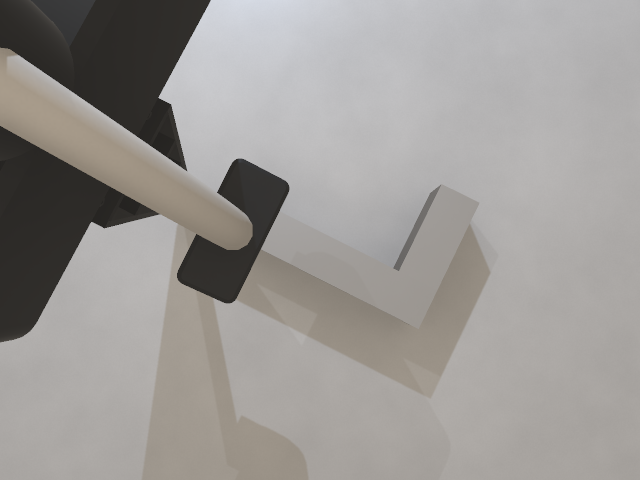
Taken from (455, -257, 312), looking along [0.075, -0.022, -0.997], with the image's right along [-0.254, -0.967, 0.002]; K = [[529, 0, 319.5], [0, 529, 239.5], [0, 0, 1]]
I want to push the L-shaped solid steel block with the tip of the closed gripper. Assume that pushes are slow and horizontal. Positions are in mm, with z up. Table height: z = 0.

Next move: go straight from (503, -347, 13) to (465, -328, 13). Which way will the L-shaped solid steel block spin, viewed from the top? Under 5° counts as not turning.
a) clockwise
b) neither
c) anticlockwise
a
